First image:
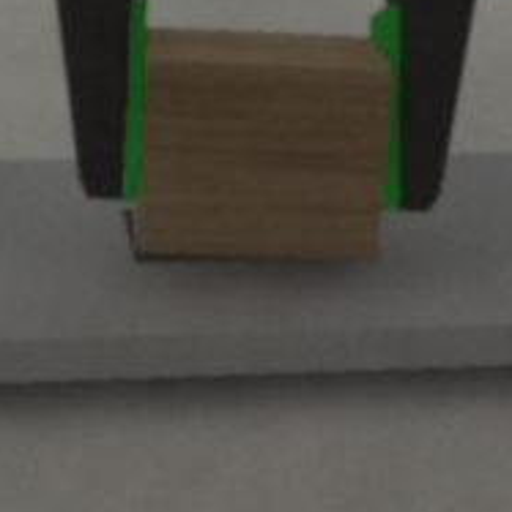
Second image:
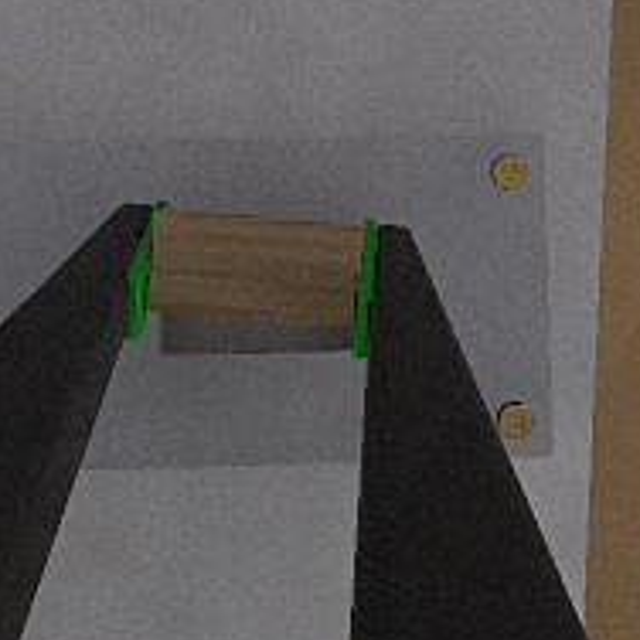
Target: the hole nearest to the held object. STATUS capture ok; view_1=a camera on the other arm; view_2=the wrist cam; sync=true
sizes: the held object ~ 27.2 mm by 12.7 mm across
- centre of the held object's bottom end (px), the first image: [251, 234]
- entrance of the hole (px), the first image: [247, 232]
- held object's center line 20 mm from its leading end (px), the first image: [263, 70]
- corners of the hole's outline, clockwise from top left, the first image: [121, 208], [350, 204], [381, 257], [135, 263]
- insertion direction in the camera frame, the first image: [-0.05, 0.98, 0.20]
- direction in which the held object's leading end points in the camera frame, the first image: [-0.06, 0.98, 0.17]
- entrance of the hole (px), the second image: [259, 302]
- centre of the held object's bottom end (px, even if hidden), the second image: [265, 261]
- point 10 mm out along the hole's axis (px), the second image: [256, 306]
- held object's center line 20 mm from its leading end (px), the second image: [255, 268]
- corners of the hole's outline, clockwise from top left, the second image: [158, 253], [359, 249], [360, 350], [158, 355]
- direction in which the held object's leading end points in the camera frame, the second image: [-0.05, 0.10, 0.99]
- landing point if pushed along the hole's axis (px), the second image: [265, 260]
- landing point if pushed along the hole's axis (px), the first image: [249, 254]

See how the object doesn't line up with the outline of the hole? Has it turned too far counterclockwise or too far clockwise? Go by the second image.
clockwise

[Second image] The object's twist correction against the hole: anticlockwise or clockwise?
The twist correction is anticlockwise.

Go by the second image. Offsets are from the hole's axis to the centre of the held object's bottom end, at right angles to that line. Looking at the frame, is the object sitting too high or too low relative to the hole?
Too high

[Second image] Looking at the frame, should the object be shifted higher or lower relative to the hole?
Lower

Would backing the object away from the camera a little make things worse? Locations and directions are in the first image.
No

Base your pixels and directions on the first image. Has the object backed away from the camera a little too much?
No

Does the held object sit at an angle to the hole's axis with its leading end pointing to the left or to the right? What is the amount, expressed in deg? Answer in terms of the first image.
left, 1°
